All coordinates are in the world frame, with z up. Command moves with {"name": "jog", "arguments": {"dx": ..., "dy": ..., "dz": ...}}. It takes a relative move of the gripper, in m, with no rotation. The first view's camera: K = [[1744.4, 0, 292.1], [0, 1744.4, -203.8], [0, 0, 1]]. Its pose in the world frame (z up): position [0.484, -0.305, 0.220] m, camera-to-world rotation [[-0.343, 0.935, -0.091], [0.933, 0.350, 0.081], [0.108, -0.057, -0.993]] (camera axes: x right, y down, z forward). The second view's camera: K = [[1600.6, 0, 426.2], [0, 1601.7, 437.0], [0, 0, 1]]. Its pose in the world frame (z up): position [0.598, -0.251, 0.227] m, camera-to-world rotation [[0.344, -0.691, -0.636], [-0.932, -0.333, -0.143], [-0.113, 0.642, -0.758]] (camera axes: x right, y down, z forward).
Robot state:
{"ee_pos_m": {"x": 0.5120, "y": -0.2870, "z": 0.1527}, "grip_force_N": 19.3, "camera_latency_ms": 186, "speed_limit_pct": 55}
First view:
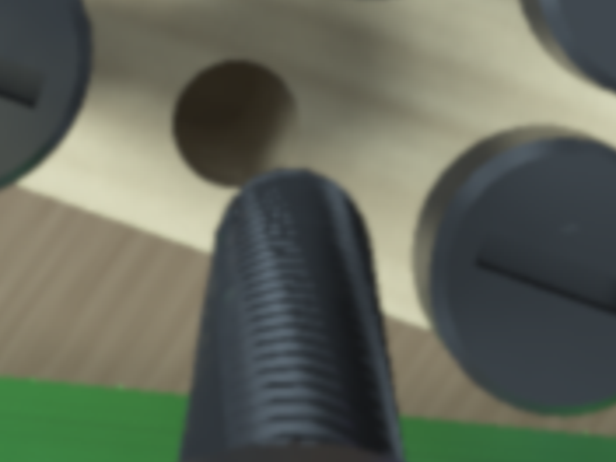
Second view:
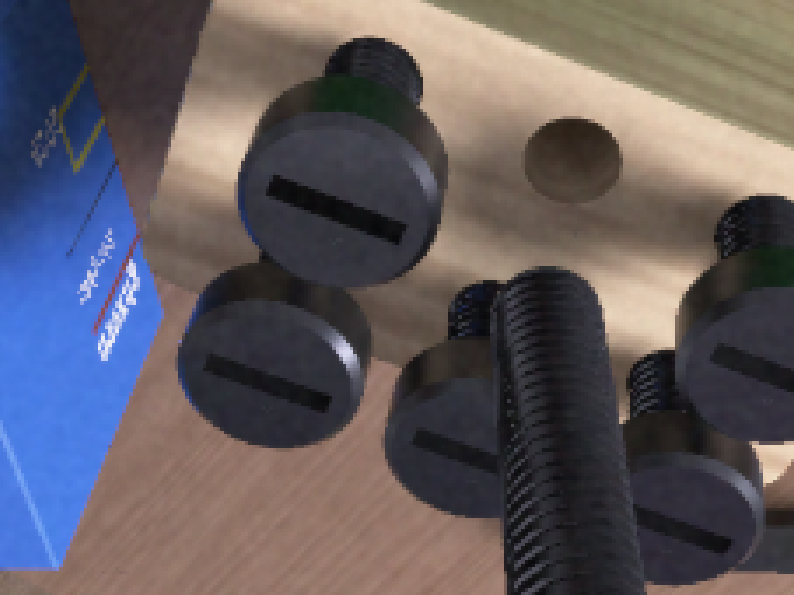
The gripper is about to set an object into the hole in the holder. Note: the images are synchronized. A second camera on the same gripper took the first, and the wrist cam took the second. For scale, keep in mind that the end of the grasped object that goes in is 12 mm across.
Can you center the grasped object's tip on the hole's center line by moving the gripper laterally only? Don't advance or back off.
{"name": "jog", "arguments": {"dx": -0.0033, "dy": -0.0027, "dz": 0.0000}}
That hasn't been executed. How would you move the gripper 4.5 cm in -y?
{"name": "jog", "arguments": {"dx": 0.0000, "dy": -0.0450, "dz": 0.0000}}
